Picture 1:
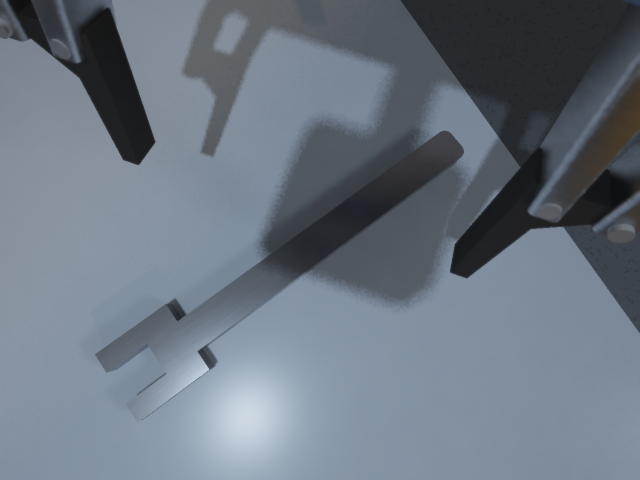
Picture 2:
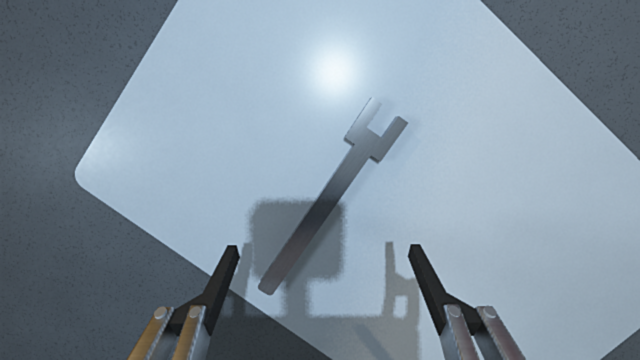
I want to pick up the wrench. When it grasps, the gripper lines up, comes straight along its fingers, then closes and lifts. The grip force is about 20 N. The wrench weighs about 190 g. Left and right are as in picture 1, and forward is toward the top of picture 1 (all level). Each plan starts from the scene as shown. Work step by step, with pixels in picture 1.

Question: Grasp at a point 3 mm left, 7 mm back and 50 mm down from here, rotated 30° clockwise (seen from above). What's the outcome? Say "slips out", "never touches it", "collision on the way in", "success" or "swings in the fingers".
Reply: Open fingertips: [221, 165] and [374, 342]
Their height above the table: 6 mm
Way in: clear.
The fingers overlap it by 5 mm from their tips.
Width at the pads: 14 mm
Once gripped, the pads press on it head-on.
Weight: about 190 g
Center of mass: [280, 270]
The pads can hold that.
Answer: success

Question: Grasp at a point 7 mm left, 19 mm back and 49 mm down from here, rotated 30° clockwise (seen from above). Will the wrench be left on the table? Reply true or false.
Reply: Open fingertips: [211, 191] and [365, 373]
Their height above the table: 6 mm
Way in: clear.
The fingers overlap it by 4 mm from their tips.
Width at the pads: 14 mm
Once gripped, the pads press on it head-on.
Weight: about 190 g
Center of mass: [280, 270]
The pads can hold that.
Answer: false
